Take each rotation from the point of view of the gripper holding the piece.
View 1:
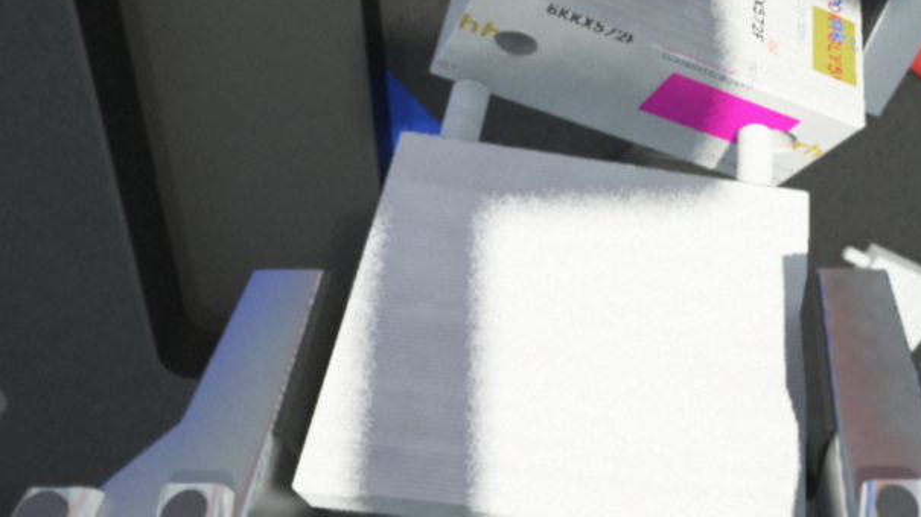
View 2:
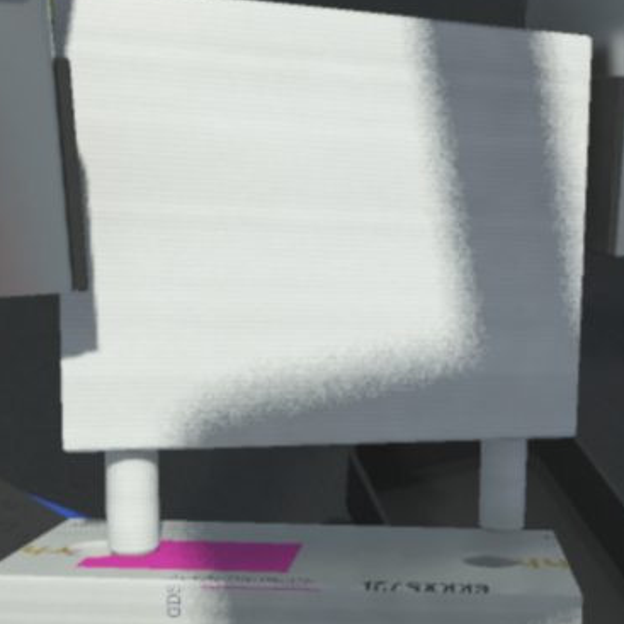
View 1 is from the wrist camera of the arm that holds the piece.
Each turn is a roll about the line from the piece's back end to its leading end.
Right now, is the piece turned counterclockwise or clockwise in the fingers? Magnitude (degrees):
9° clockwise
